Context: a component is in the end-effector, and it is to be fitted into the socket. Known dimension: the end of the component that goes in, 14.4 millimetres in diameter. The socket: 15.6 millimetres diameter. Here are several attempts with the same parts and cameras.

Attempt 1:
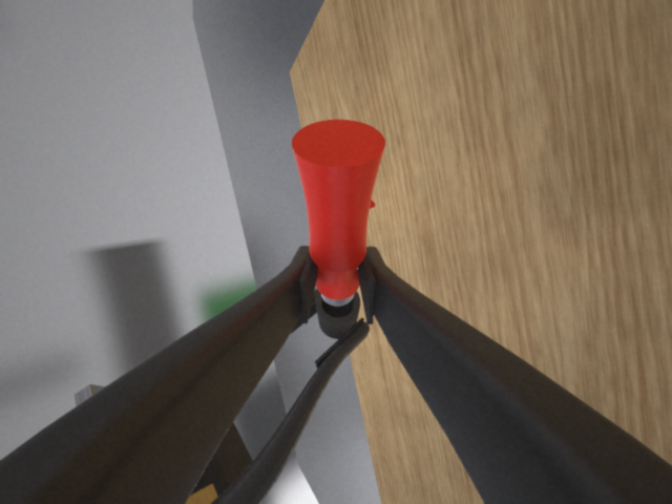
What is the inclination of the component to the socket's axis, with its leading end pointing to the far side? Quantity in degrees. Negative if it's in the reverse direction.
0
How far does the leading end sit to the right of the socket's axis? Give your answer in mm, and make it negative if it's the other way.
-0.2
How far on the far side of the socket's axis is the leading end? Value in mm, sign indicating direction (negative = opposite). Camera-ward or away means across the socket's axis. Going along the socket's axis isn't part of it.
0.0

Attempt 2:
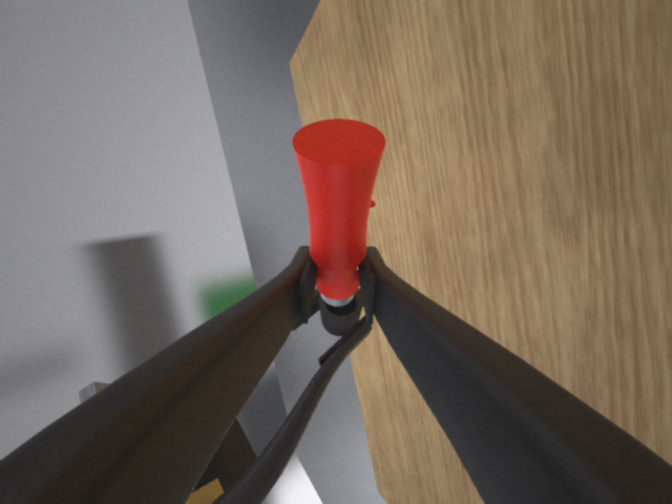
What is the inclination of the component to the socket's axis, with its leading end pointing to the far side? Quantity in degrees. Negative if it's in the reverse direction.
-1
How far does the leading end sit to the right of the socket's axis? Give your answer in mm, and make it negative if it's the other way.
-1.8
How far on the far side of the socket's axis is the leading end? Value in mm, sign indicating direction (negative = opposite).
-0.7

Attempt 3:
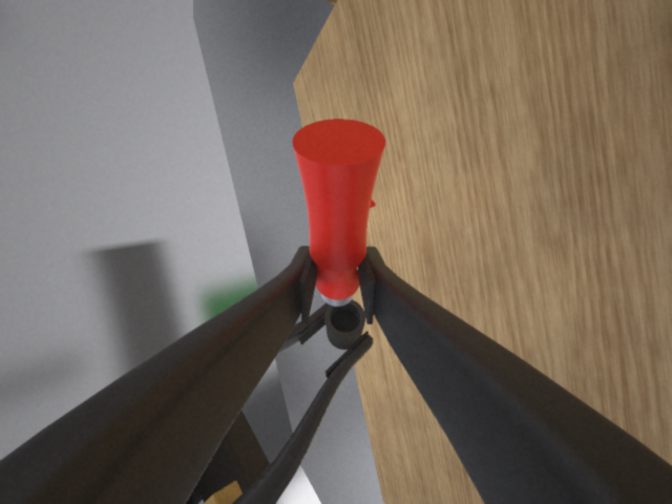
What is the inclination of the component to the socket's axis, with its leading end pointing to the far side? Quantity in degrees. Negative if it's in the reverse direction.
0
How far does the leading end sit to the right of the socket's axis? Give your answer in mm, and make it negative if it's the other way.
-4.0
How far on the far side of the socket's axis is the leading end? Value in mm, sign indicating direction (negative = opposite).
1.4

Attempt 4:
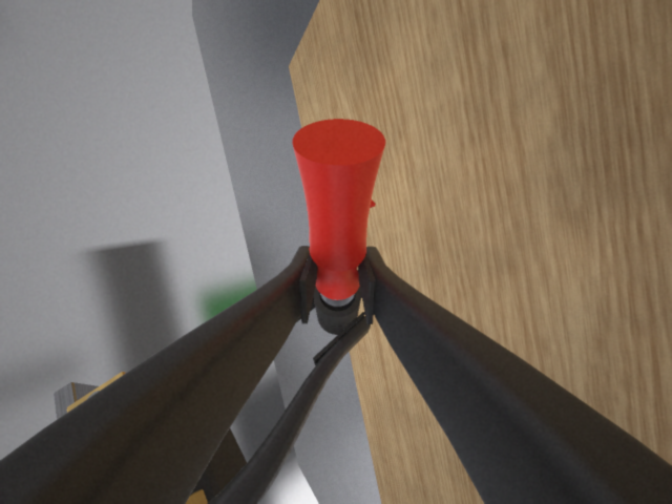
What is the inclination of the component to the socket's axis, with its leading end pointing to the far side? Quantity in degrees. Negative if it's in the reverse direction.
0
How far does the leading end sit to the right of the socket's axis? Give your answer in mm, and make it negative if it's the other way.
0.0
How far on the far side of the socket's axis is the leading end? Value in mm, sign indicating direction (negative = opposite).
0.0

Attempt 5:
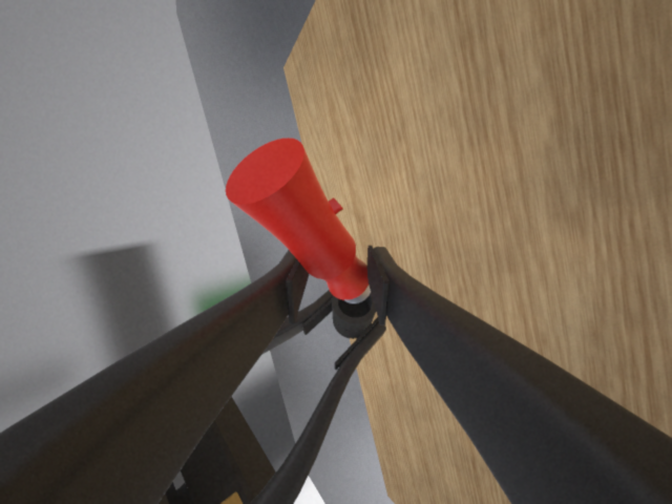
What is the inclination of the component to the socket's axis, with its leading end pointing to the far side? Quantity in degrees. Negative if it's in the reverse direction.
9
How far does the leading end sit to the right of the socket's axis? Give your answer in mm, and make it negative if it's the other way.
-0.6
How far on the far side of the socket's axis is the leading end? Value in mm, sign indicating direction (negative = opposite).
1.8
